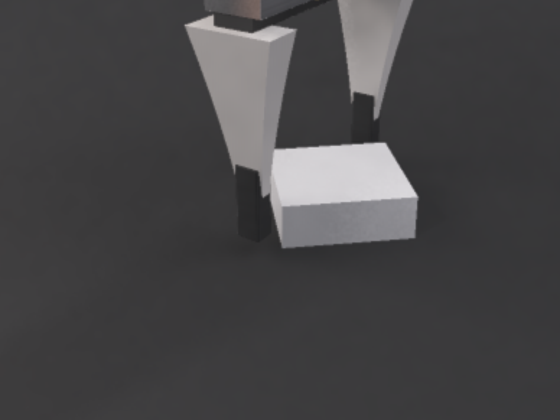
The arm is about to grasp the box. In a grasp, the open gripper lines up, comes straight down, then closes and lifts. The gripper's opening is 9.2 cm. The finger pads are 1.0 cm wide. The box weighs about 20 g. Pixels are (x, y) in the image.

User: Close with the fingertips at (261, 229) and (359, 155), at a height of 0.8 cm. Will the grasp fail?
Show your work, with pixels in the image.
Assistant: Way in: clear.
The fingers overlap it by 1.3 cm from their tips.
They meet a corner or a slope.
That's too steep for friction to hold.
Answer: Yes
